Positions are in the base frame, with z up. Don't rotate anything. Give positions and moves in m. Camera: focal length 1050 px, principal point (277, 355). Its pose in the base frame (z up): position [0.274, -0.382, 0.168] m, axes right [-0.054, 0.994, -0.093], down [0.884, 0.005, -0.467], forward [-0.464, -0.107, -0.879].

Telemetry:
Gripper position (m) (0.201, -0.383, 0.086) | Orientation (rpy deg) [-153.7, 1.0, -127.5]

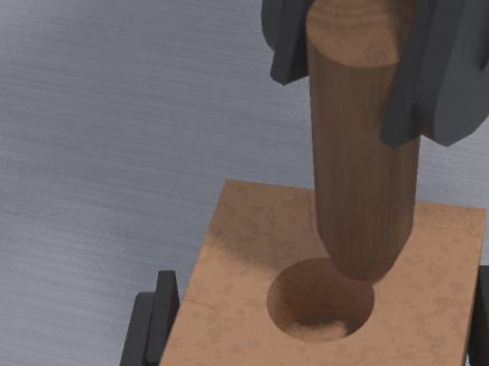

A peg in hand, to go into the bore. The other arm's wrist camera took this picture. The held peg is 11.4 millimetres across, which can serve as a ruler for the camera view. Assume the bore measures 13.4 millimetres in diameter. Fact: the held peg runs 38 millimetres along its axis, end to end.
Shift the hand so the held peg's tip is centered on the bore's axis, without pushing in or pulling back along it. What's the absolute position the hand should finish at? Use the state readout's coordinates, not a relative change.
(0.206, -0.388, 0.087)
